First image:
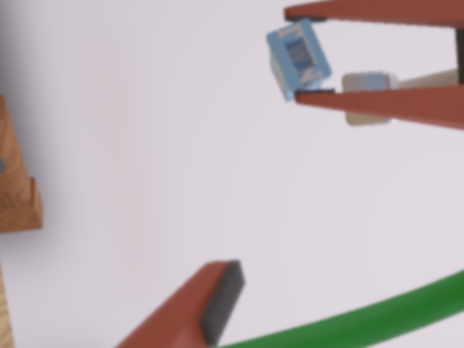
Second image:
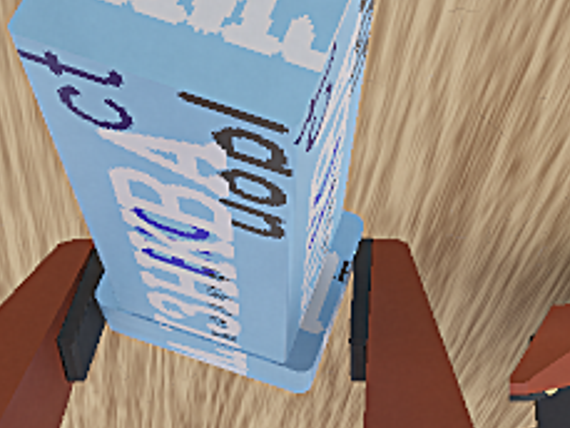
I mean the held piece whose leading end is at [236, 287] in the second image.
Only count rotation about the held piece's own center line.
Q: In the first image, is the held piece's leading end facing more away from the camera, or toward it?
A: toward

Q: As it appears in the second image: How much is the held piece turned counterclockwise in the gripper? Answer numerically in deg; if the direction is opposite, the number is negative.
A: -17

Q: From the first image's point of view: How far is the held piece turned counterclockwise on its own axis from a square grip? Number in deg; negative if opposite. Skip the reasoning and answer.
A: 17

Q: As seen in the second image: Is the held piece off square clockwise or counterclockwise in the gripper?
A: clockwise
